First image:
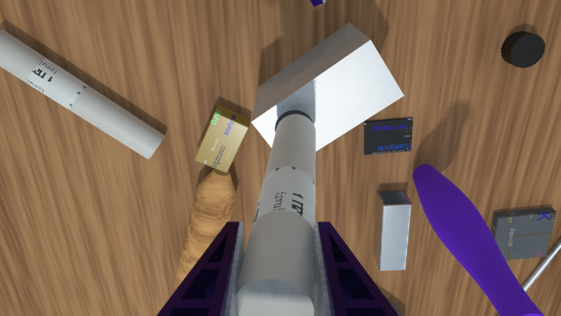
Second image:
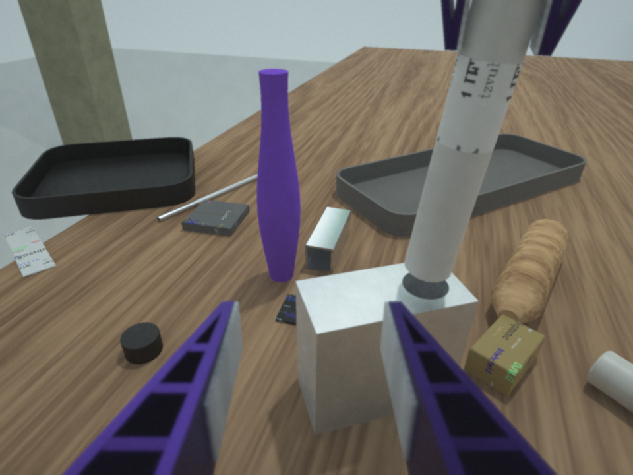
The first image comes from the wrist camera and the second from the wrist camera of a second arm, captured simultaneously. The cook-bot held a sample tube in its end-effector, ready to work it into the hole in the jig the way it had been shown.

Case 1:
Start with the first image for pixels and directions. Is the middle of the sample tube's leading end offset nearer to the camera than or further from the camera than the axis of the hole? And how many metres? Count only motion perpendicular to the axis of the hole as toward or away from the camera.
0.002 m nearer
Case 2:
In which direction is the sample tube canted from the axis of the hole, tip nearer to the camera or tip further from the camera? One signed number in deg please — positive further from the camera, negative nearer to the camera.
1
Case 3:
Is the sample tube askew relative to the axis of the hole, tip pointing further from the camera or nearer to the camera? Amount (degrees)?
1 degree further
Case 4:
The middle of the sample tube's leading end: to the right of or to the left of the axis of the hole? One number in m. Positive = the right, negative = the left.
0.001
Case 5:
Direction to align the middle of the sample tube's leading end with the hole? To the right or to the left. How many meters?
0.001 m left
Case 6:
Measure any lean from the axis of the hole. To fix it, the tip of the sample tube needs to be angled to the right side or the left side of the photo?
It needs to be angled to the left side.
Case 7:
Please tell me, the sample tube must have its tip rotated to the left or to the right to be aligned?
To the left.
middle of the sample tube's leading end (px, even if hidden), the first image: (296, 132)
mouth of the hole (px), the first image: (294, 128)
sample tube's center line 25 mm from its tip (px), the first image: (293, 154)
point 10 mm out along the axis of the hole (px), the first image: (295, 136)
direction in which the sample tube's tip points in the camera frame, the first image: [0.08, -0.43, 0.90]
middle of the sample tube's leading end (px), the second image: (426, 269)
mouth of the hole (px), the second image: (425, 284)
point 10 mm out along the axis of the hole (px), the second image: (428, 265)
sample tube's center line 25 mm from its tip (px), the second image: (442, 217)
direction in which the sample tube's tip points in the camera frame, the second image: [-0.09, 0.83, 0.55]
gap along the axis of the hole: 0.009 m
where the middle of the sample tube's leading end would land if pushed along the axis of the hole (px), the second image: (423, 286)
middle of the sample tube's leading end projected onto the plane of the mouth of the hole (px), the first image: (295, 125)
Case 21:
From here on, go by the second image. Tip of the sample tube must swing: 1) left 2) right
2
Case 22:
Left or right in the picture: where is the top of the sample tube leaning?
Right
